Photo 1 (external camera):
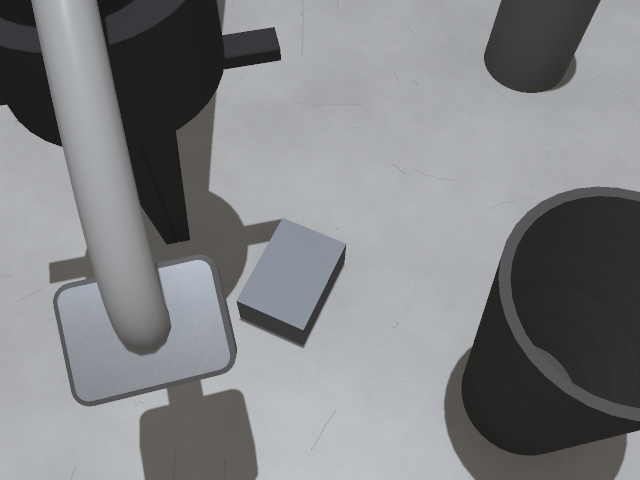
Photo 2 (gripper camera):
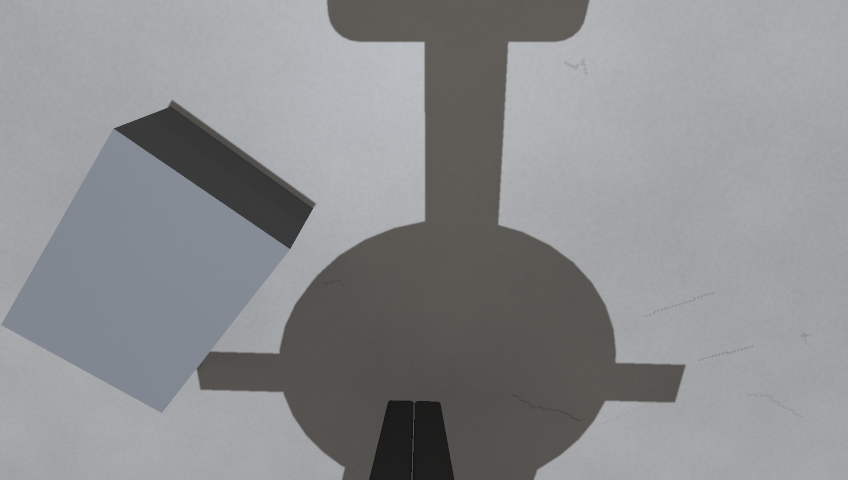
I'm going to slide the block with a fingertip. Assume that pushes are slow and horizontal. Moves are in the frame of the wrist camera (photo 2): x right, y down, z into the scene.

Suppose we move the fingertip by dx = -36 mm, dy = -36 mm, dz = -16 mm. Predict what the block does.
It slides, and turns counterclockwise by about 30° (seen from above).
